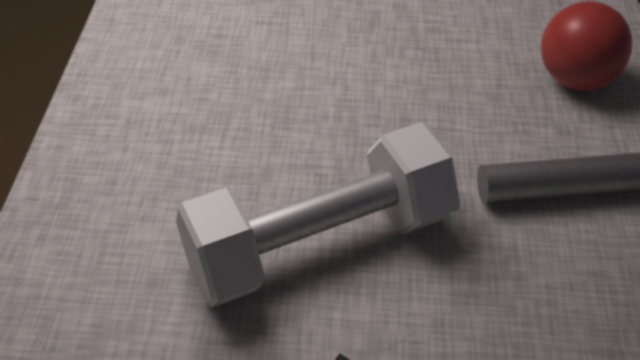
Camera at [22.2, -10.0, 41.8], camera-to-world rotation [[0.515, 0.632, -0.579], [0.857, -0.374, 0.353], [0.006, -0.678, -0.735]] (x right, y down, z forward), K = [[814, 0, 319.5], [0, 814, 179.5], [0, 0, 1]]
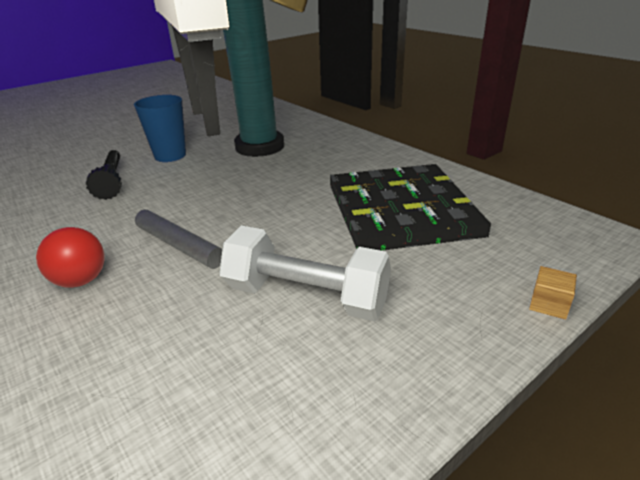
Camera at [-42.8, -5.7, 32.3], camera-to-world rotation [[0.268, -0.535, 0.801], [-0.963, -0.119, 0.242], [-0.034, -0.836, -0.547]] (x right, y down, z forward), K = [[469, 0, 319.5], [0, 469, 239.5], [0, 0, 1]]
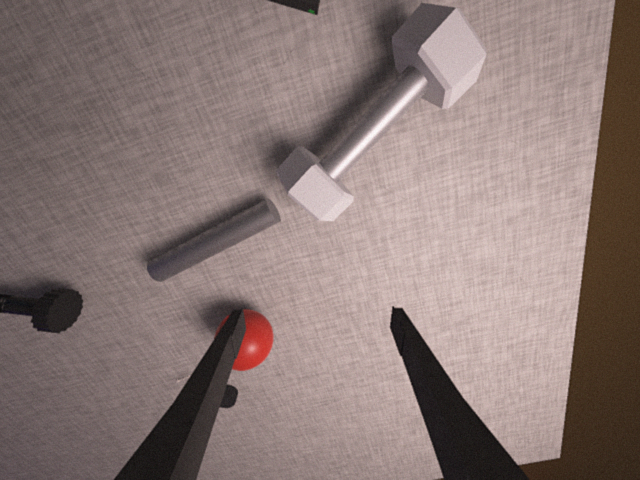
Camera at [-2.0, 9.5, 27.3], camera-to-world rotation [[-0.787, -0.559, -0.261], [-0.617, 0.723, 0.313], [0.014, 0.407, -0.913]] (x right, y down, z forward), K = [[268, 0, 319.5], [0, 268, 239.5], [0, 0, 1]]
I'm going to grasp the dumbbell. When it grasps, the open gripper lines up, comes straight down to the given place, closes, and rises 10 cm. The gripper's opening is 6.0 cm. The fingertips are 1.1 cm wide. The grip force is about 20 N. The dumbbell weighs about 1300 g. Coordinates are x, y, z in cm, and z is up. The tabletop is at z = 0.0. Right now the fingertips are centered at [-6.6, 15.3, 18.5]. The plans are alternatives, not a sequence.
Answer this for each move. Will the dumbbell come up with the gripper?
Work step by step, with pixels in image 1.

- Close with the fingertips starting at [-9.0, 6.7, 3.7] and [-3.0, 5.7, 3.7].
Open fingertips: [289, 177] and [323, 247]
Their height above the table: 3.7 cm
Way in: clear.
The fingers overlap it by 0.6 cm from their tips.
They meet a corner or a slope.
That's too steep for friction to hold.
Answer: No.

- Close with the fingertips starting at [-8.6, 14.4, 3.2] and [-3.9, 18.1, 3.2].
Open fingertips: [391, 143] and [478, 166]
Their height above the table: 3.2 cm
Way in: a finger hits the dumbbell at [389, 140].
Answer: No.
